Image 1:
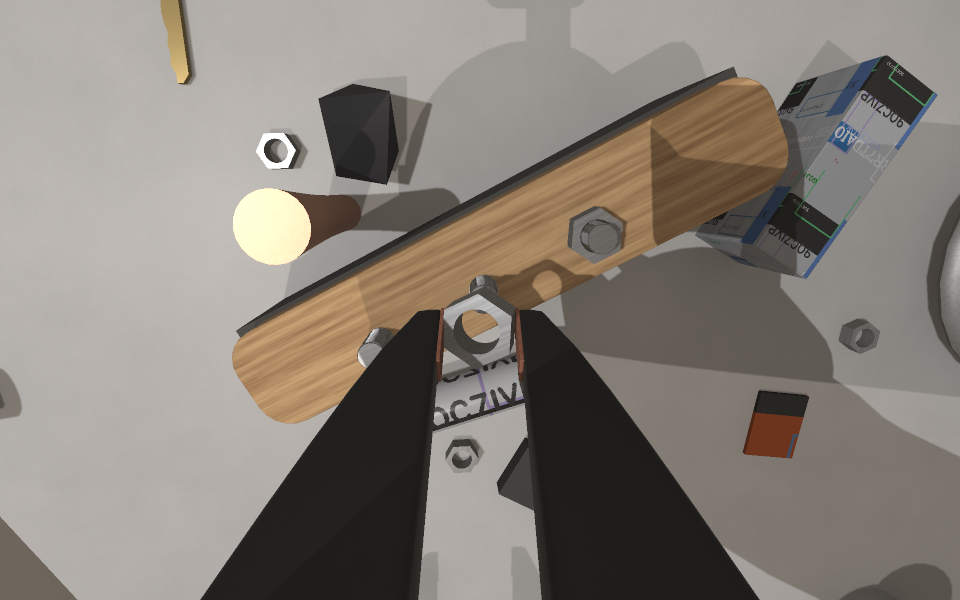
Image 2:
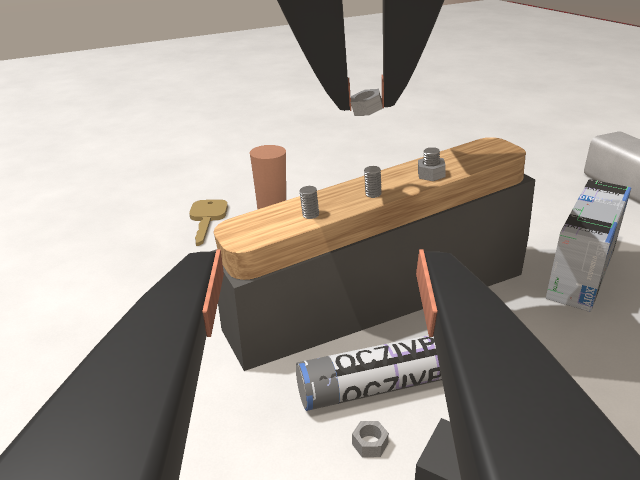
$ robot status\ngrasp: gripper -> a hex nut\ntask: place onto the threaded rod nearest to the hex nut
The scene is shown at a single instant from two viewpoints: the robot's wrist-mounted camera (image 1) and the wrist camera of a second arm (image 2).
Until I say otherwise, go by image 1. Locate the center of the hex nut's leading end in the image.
[483, 321]
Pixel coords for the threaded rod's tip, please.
[483, 299]
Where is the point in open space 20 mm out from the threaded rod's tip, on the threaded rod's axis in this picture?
[484, 322]
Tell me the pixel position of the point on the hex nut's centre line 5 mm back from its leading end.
[478, 329]
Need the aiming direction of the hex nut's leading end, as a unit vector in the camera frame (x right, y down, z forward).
[0.20, -0.24, 0.95]
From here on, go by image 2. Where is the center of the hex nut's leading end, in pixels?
[368, 109]
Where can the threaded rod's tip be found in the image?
[372, 169]
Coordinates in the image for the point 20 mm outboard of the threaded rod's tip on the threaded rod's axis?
[370, 129]
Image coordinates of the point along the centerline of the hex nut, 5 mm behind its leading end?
[365, 99]
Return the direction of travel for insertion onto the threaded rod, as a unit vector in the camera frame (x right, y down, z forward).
[0.09, 0.83, 0.54]
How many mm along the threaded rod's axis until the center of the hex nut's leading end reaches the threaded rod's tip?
28 mm
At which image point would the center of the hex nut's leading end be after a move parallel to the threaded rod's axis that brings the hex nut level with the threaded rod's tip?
[371, 166]
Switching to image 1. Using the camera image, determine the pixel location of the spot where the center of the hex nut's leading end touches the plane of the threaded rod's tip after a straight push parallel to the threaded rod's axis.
[482, 289]
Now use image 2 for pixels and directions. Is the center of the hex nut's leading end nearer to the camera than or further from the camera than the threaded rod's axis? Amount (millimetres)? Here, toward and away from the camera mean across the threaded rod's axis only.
Further, 3 mm
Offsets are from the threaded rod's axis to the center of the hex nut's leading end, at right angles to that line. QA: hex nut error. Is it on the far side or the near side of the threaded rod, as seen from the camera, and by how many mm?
Far side, 3 mm
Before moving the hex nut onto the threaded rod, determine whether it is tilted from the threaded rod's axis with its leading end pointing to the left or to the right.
Right
